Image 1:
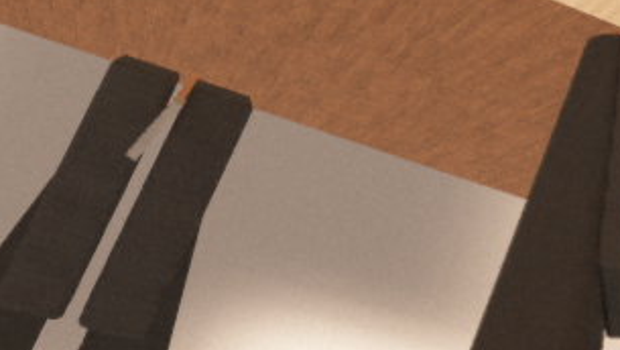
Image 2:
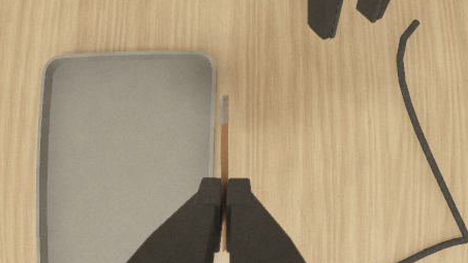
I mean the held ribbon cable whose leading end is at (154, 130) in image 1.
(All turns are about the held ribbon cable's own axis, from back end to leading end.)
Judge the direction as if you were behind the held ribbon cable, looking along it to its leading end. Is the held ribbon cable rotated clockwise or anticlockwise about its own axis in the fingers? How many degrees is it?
16 degrees anticlockwise

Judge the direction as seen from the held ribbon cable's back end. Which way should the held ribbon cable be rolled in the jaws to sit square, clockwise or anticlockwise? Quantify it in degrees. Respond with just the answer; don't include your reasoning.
16 degrees clockwise

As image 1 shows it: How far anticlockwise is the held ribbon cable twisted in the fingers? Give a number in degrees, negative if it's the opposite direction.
-16

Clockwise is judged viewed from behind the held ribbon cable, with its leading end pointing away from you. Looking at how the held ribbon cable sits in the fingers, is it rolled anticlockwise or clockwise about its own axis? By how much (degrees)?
16 degrees anticlockwise
